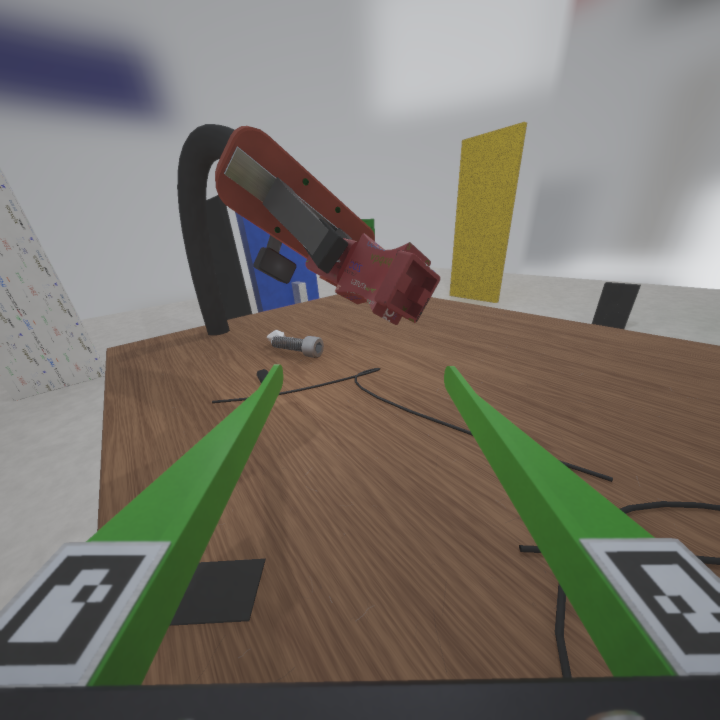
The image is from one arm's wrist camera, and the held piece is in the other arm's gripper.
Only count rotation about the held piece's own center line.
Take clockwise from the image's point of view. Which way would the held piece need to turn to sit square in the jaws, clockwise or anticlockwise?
Clockwise
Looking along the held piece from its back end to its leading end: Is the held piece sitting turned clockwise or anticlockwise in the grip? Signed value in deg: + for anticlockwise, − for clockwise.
-3
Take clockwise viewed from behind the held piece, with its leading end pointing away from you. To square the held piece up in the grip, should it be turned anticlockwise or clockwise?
Anticlockwise
